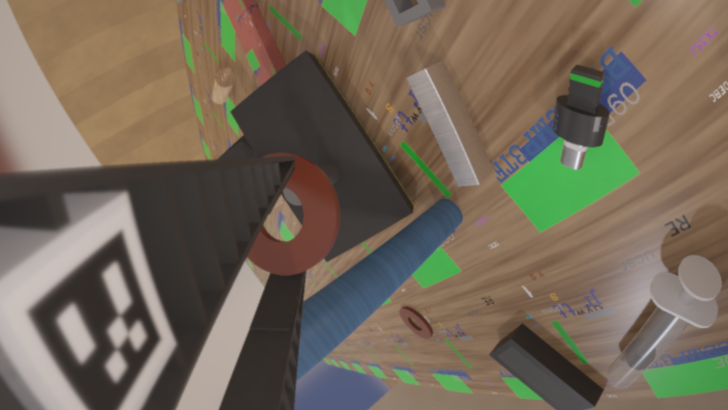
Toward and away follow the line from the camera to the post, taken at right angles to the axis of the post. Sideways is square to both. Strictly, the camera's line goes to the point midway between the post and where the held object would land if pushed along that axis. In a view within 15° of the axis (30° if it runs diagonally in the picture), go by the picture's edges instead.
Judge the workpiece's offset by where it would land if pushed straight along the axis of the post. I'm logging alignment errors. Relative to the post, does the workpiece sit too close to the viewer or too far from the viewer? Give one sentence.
It sits too close to the viewer.
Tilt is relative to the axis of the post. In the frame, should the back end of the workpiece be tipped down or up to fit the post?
down
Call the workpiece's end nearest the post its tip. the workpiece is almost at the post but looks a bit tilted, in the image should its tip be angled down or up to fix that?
its tip should be angled up.
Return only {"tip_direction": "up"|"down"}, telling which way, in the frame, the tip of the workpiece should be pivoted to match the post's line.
{"tip_direction": "up"}
